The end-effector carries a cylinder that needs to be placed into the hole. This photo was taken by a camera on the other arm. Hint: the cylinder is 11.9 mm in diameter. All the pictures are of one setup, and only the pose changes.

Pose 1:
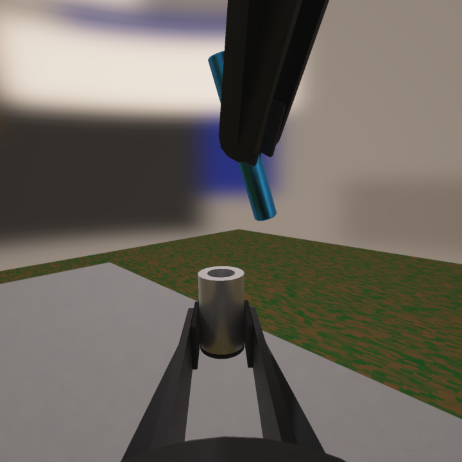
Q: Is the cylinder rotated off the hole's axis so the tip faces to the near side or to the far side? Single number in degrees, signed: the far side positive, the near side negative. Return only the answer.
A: 11
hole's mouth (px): [221, 272]

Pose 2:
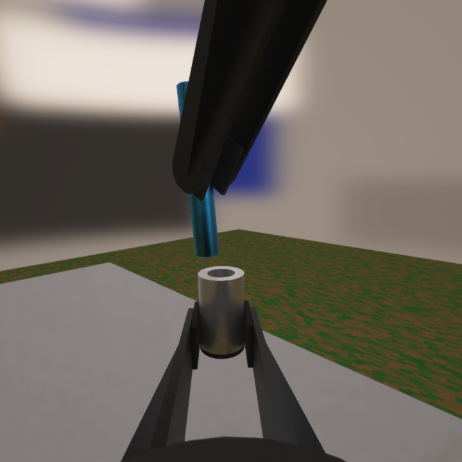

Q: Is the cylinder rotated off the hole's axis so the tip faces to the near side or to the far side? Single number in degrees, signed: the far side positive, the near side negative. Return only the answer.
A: 5
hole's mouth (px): [221, 272]

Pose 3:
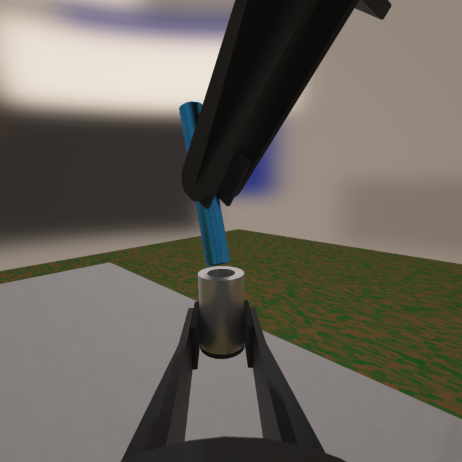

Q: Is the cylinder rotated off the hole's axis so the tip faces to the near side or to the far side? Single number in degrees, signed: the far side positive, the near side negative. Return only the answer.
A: -12
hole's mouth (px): [221, 272]

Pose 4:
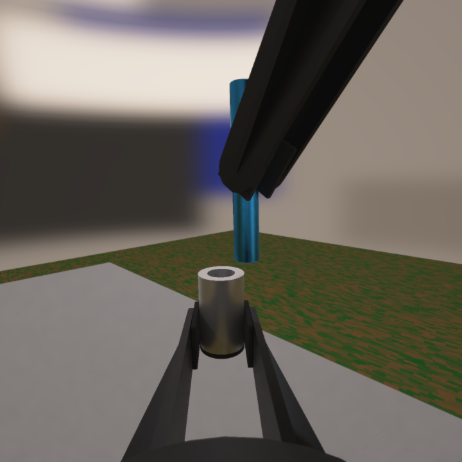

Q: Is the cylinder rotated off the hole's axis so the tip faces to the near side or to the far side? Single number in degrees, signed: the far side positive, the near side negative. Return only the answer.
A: 1
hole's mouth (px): [221, 272]

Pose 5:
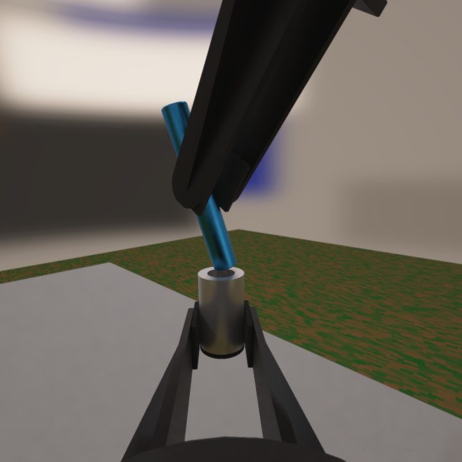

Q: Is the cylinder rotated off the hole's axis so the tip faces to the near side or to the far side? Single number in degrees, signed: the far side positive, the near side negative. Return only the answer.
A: 4
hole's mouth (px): [221, 272]

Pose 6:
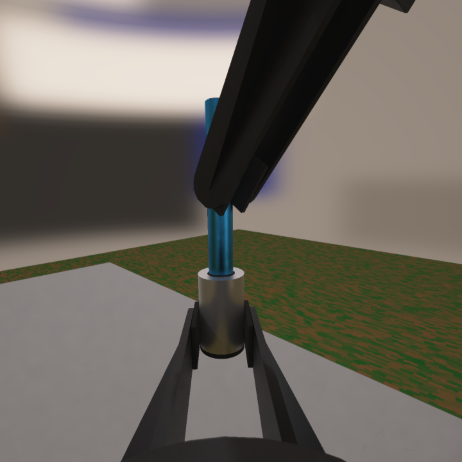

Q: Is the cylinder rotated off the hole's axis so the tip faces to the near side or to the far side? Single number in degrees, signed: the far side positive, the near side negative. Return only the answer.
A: 0
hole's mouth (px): [221, 272]

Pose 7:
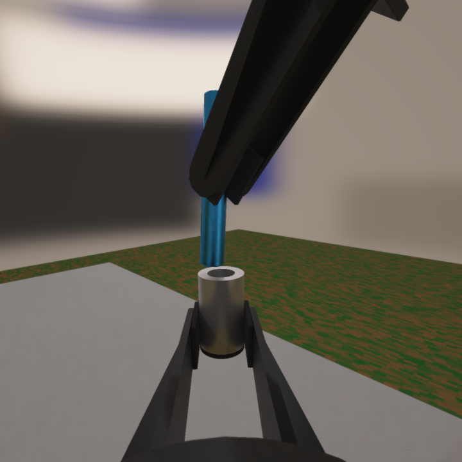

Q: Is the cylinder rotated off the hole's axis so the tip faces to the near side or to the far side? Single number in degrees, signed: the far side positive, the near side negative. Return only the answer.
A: -3
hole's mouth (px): [221, 272]

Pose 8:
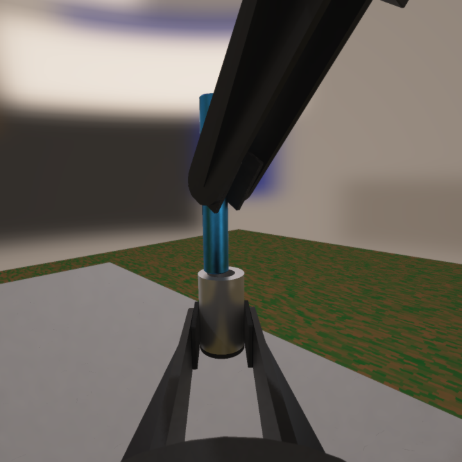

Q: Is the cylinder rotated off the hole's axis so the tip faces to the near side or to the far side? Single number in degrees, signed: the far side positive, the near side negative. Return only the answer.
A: 0
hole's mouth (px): [221, 272]
